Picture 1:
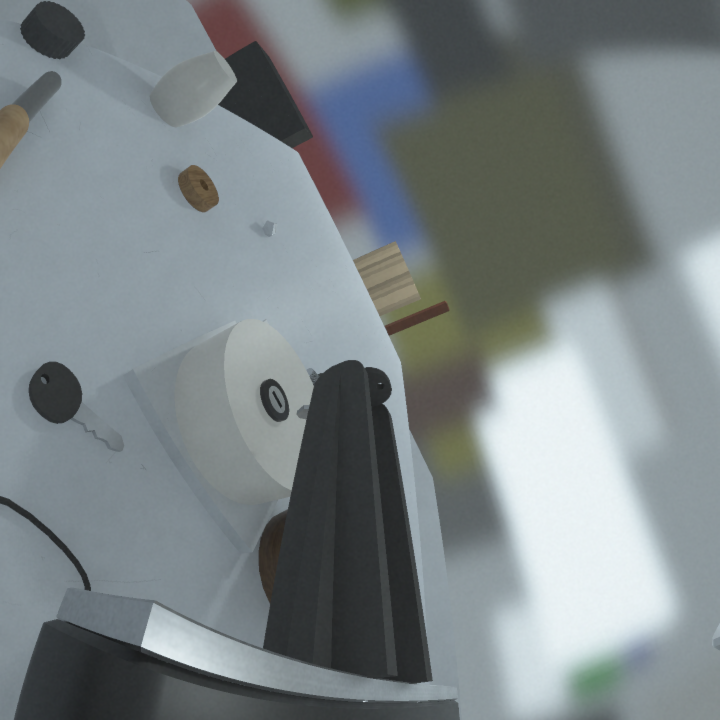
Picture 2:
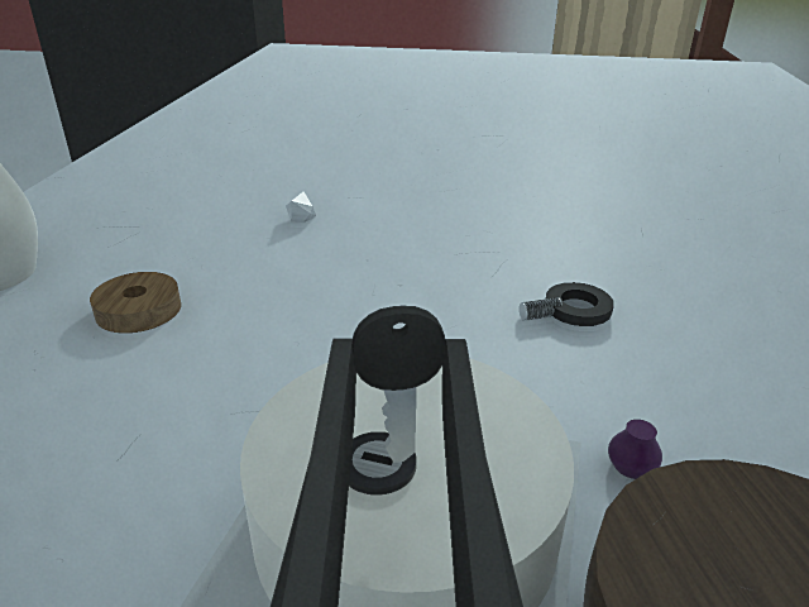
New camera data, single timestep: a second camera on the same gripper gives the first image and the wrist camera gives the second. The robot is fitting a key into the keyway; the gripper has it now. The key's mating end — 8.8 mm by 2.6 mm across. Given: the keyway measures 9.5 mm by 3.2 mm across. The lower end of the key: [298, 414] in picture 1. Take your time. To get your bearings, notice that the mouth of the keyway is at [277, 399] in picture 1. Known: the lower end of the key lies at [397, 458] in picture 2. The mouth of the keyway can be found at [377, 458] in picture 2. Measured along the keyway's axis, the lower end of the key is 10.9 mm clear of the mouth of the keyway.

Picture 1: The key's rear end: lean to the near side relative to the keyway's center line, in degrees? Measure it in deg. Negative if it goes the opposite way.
0
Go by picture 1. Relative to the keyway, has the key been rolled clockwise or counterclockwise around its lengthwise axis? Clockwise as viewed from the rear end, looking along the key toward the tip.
Counterclockwise
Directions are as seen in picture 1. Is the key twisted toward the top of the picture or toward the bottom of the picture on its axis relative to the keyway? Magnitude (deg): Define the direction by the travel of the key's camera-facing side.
25 degrees down
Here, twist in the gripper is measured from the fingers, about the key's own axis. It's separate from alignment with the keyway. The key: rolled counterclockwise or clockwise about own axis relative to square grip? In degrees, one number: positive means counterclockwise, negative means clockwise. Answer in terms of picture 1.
8
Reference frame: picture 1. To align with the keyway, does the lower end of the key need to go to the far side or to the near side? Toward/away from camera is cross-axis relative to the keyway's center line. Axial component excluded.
Far side
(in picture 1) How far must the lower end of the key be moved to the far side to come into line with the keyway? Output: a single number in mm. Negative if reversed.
5.8
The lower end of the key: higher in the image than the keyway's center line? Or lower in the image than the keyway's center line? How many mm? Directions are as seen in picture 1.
10.9 mm lower
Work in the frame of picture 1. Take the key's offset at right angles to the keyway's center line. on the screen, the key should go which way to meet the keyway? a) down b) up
b
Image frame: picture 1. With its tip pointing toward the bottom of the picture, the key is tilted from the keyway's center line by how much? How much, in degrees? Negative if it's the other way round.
0
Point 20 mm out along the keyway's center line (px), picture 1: [310, 386]
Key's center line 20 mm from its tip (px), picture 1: [334, 401]
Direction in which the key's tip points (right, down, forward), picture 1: [-0.90, 0.37, 0.23]
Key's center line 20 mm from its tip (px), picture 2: [398, 401]
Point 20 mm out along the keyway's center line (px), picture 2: [376, 406]
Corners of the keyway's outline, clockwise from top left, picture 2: [364, 451], [394, 458], [391, 465], [360, 459]
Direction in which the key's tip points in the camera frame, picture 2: [-0.01, 0.85, 0.53]
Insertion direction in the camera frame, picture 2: [-0.01, 0.85, 0.53]
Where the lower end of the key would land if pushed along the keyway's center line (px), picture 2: [397, 486]
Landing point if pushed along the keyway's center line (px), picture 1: [279, 421]
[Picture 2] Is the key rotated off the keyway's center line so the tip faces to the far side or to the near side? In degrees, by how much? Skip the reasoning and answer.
0 degrees
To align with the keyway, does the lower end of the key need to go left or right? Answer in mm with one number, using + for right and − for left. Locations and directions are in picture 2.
-5.8
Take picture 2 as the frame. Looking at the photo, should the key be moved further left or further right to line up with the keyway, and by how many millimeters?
Further left, 5.8 mm
